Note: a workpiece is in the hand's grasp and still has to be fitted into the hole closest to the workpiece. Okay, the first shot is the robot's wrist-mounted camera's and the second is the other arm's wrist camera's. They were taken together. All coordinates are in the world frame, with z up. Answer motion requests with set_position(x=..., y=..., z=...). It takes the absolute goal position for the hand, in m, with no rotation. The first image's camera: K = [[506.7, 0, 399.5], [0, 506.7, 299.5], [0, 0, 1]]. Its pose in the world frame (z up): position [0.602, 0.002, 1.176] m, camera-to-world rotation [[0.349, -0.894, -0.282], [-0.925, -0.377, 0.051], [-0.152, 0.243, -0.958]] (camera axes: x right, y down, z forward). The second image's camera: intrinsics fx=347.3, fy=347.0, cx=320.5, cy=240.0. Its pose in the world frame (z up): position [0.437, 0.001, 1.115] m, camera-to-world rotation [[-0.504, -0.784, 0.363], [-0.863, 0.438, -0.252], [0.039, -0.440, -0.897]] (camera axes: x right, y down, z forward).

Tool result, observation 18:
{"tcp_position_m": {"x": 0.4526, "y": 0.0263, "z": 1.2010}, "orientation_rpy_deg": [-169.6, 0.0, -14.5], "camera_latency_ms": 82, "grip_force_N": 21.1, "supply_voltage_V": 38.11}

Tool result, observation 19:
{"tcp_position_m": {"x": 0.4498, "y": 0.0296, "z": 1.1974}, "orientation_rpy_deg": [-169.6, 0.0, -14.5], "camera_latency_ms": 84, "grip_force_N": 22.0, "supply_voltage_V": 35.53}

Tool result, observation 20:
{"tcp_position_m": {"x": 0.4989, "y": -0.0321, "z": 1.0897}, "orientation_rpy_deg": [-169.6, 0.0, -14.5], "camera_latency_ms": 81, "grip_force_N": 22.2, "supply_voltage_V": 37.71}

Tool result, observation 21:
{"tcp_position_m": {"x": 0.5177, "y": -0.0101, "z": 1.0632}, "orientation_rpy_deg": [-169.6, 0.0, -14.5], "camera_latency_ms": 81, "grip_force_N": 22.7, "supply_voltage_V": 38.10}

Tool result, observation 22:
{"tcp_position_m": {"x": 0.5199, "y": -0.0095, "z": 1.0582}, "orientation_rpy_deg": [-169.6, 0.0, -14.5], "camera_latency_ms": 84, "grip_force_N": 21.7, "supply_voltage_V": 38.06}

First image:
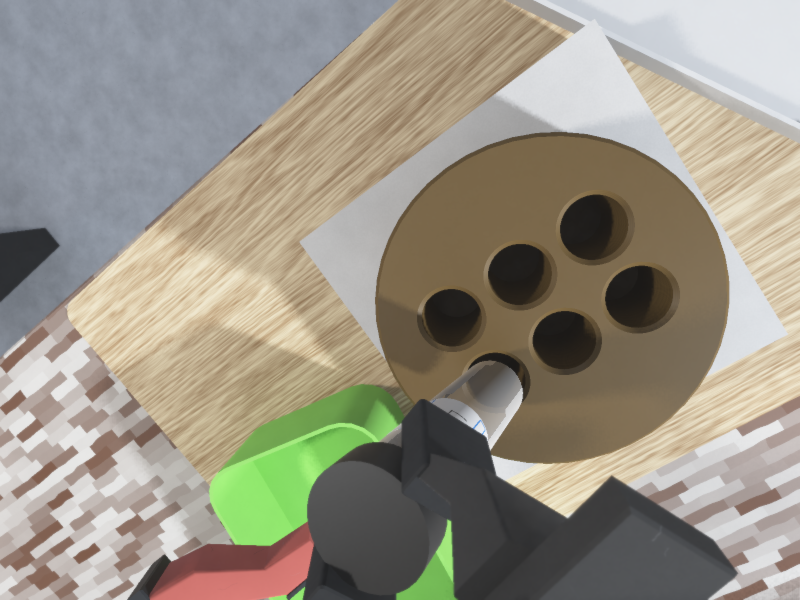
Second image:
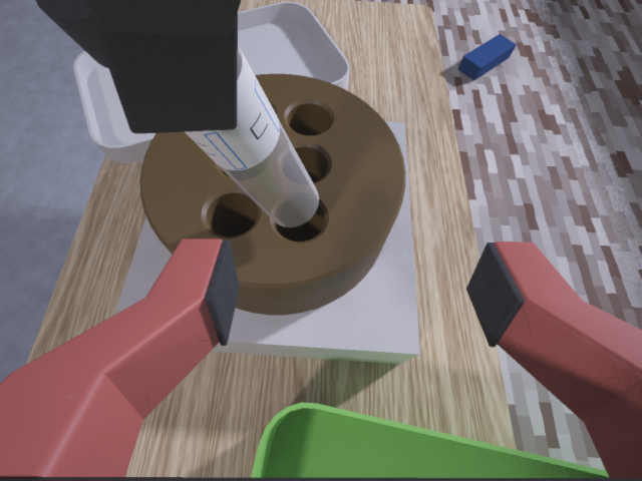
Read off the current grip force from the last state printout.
21.7 N
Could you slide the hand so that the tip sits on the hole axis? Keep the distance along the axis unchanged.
set_position(x=0.5185, y=-0.0118, z=1.0582)
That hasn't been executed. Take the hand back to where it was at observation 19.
set_position(x=0.4498, y=0.0296, z=1.1974)
